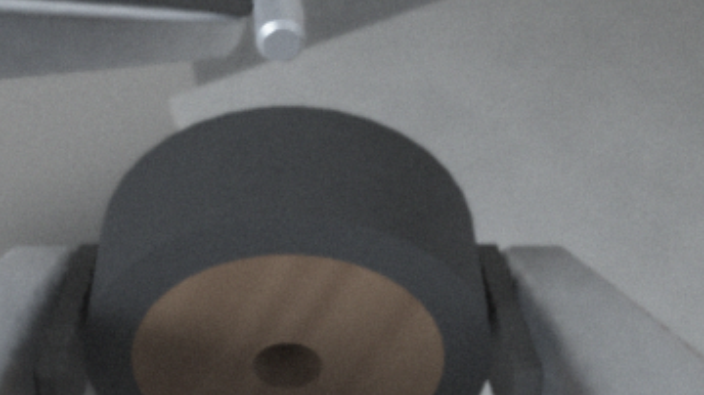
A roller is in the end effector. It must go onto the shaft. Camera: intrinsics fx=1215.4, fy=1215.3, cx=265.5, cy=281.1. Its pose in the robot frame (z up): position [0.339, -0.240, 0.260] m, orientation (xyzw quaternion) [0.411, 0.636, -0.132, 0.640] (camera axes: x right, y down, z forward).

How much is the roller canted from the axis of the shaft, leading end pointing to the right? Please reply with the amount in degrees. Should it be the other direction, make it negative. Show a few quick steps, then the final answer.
Leading end at (287, 248)
10 mm back along its center line: (287, 328)
If it were straight, that would be at (294, 327)
The difference has a component of 6.5 px to the left
At about 11.45 px/mm, that's 6.5 / 11.45 = 0.6 mm
Its back end leans asin(0.6 / 10) = 3° that way, so its leading end points to the right
Answer: 3

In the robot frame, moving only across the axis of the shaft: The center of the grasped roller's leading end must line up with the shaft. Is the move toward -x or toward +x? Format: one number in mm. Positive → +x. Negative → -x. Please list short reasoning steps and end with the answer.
Move to the right ≈ 1.2 mm, along [0.08, 0.31, -0.95]
Move further from the camera ≈ -3.6 mm, along [1.00, -0.02, 0.07]
x: 1.2 × 0.08 + -3.6 × 1.0 = -3.5 mm
Answer: -3.5

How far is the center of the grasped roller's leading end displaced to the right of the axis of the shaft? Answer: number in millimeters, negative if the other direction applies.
-1.2

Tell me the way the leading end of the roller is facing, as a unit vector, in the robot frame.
[0.00, -0.93, -0.37]

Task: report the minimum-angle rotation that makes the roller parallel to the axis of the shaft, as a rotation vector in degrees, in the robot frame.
[-3, 0, 0]

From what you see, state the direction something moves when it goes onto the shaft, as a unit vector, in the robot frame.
[0.00, -0.95, -0.32]

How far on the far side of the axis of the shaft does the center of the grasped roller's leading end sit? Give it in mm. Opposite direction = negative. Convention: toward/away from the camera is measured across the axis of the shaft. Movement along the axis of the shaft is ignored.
3.6

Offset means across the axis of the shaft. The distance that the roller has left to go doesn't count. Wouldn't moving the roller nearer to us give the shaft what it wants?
Yes

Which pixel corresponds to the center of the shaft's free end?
(281, 44)

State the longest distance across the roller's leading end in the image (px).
371

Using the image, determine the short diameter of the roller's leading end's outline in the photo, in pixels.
268

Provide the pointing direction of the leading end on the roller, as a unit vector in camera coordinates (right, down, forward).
[0.01, -0.71, 0.70]

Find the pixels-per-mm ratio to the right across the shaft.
9.3

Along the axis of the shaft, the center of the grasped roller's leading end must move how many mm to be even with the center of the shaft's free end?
27.8 mm

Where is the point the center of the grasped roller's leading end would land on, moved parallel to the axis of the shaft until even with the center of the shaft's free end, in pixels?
(272, 73)
